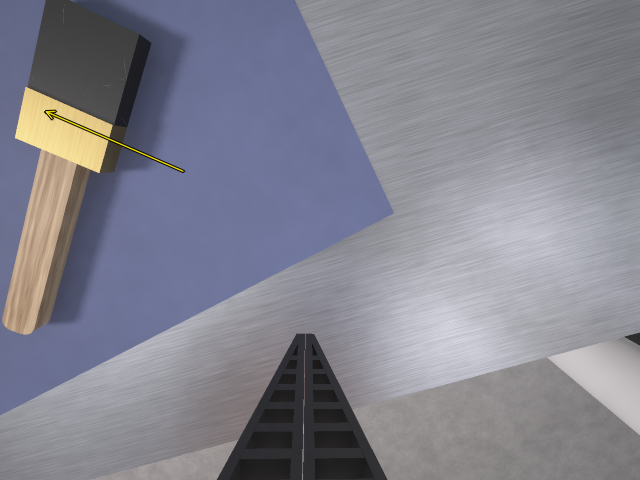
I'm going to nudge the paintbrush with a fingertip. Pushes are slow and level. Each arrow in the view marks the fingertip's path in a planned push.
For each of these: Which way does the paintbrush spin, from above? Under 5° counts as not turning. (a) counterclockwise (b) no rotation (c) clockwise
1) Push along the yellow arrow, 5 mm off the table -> a
